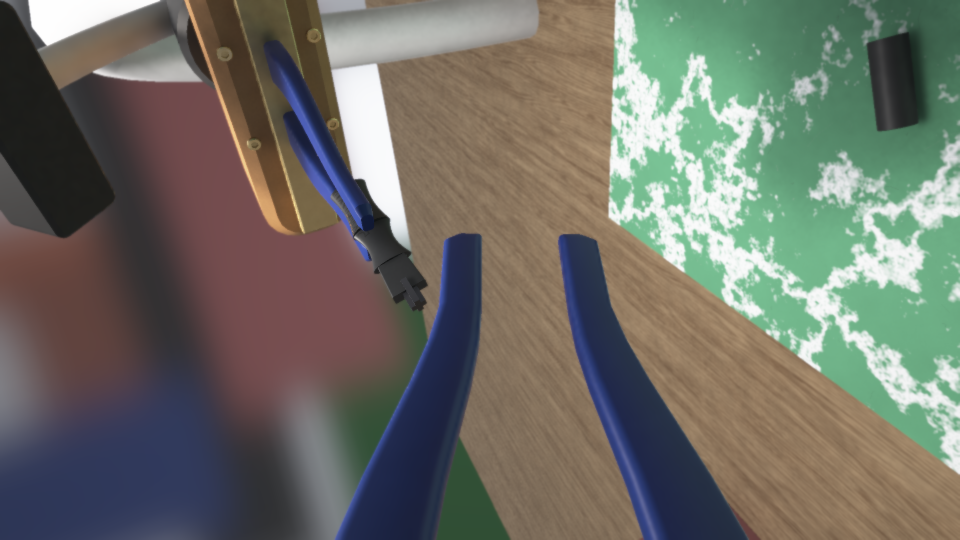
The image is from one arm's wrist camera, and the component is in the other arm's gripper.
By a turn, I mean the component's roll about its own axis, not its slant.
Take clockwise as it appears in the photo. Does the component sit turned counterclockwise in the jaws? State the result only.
yes
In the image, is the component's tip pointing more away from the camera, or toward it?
toward
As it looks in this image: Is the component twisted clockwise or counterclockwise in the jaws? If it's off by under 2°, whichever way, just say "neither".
counterclockwise
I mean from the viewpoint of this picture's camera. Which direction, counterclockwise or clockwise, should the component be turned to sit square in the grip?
clockwise
